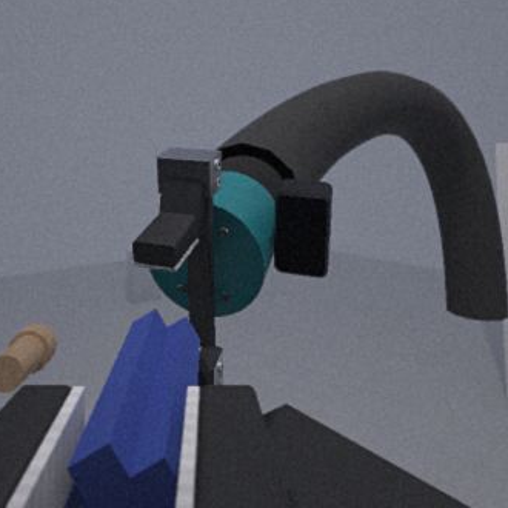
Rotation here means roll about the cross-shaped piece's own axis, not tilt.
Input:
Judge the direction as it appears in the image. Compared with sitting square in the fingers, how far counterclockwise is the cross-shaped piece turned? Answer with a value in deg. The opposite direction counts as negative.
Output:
31

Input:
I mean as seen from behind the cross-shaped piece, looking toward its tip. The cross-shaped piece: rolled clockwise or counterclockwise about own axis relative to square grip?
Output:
Counterclockwise
